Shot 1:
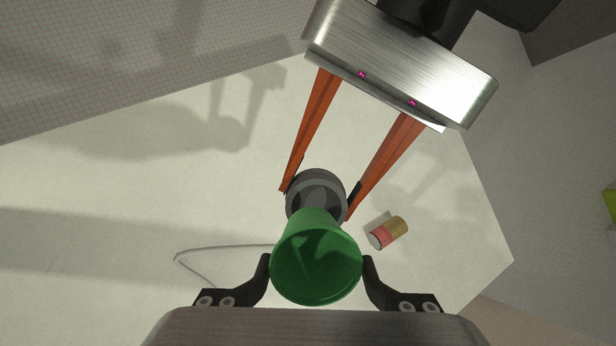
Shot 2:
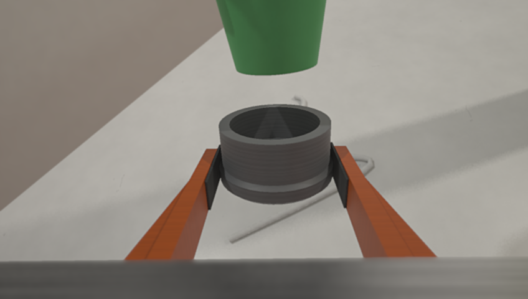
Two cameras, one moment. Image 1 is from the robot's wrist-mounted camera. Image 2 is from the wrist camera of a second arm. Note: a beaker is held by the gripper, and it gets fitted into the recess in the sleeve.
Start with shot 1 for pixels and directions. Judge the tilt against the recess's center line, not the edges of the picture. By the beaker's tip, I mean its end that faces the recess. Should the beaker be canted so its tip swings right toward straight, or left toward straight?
Right

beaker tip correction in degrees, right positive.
3

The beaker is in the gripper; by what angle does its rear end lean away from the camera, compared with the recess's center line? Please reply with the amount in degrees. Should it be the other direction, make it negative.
0

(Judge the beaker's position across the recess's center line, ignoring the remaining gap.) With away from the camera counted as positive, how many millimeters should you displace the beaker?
-4.4 mm

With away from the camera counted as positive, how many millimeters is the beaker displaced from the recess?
4.4 mm

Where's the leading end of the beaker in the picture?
[311, 229]

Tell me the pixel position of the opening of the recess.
[316, 208]

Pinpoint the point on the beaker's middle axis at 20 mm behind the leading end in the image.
[313, 248]

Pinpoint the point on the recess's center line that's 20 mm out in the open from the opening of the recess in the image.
[317, 222]

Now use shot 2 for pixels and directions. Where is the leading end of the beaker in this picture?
[276, 65]

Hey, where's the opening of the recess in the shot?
[274, 121]

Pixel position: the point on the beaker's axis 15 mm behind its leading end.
[273, 22]

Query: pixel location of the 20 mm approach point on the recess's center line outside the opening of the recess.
[272, 69]

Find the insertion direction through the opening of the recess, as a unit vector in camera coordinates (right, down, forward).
[0.04, 0.90, 0.43]

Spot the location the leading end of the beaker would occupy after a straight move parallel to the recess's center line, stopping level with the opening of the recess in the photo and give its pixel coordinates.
[277, 115]

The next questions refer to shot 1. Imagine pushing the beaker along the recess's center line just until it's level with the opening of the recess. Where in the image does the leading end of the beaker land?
[310, 214]

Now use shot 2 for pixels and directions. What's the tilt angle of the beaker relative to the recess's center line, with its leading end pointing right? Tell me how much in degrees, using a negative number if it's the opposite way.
3

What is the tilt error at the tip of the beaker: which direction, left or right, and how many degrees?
Right, 3°
